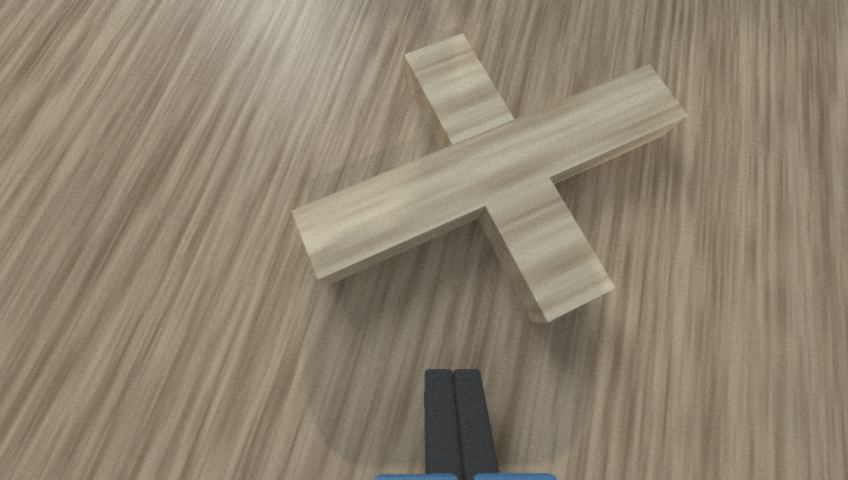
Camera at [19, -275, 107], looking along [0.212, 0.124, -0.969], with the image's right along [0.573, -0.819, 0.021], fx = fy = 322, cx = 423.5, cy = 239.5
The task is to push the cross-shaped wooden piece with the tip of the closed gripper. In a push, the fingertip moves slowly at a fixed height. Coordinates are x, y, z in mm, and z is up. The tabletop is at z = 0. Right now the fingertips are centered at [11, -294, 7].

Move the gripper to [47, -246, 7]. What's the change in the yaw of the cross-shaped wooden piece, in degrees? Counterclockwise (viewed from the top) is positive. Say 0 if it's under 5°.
-17

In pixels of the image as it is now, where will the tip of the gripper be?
[391, 198]

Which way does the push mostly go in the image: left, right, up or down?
up

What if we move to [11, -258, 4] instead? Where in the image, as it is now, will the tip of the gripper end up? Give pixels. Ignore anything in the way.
[354, 310]

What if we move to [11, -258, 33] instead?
[330, 307]
